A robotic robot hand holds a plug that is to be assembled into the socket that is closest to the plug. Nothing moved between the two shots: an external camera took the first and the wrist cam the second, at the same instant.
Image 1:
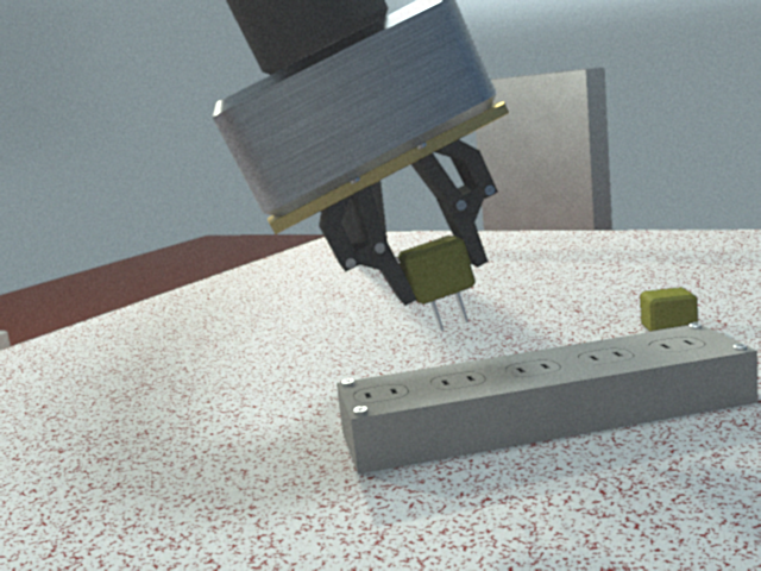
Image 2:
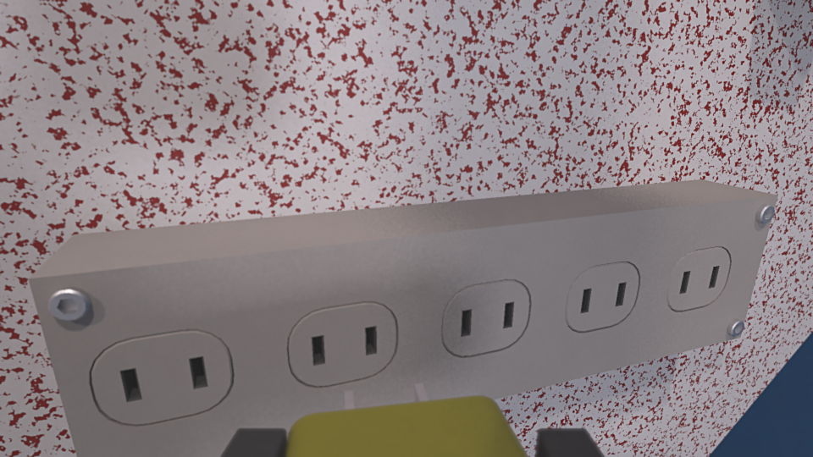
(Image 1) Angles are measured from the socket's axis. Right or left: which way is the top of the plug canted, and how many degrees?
Left, 12 degrees
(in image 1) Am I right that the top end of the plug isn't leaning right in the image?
Yes
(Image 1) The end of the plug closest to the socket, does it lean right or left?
It leans right.
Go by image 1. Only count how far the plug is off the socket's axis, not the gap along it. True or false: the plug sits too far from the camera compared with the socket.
True
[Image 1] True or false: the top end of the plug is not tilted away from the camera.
False
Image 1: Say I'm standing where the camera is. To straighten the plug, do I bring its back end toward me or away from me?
Toward
